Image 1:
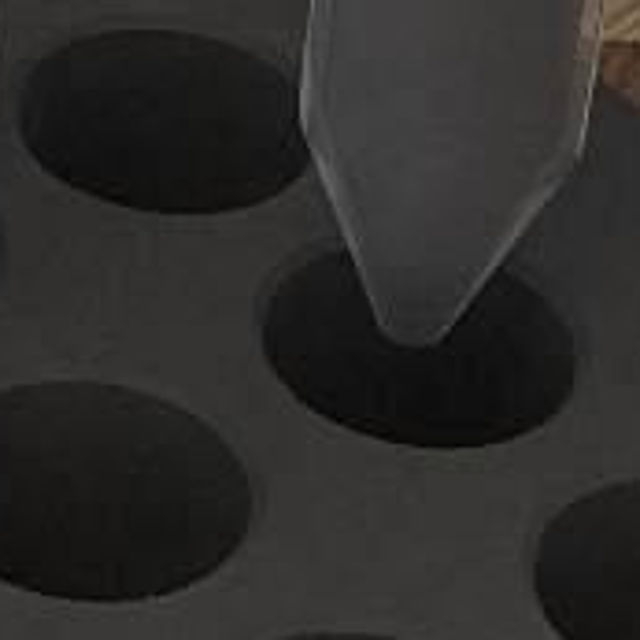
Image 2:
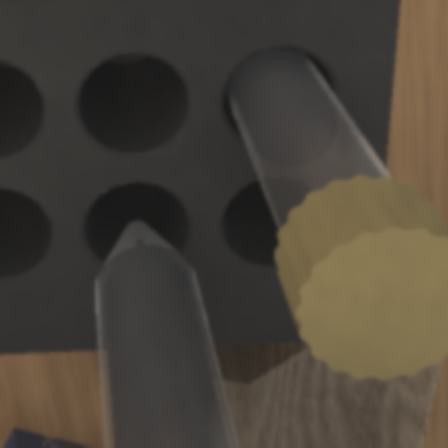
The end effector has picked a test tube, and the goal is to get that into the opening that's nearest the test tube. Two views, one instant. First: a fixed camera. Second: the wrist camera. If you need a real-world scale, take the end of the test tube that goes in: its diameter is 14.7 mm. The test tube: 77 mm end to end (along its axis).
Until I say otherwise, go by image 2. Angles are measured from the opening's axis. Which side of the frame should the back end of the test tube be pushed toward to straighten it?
Left
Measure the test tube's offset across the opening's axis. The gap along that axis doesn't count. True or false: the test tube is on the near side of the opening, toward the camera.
True
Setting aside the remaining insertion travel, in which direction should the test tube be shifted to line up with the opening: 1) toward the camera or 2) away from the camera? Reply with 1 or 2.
2
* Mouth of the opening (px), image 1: [421, 334]
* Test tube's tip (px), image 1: [413, 324]
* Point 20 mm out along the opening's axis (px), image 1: [478, 28]
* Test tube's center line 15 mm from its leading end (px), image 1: [445, 92]
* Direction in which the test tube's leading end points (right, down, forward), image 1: [-0.06, 0.68, 0.73]
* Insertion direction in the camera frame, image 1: [-0.09, 0.67, 0.74]
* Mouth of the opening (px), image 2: [137, 230]
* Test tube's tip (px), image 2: [136, 230]
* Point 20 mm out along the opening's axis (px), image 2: [146, 324]
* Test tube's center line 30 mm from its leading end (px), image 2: [161, 384]
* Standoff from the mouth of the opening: 1 mm
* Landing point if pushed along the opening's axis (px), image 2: [136, 226]
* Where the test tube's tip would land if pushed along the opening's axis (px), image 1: [409, 341]
